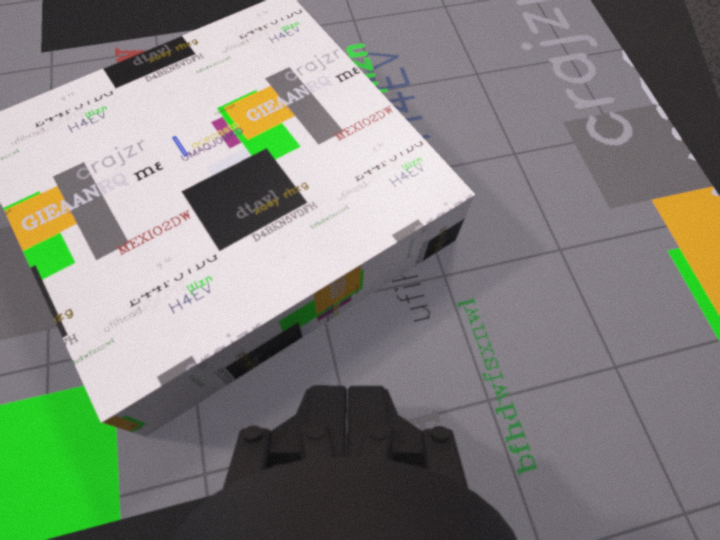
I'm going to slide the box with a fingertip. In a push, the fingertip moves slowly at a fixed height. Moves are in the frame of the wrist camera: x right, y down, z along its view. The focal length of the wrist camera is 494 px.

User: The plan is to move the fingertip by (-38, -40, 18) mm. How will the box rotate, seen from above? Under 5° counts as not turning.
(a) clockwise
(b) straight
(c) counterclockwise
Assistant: a
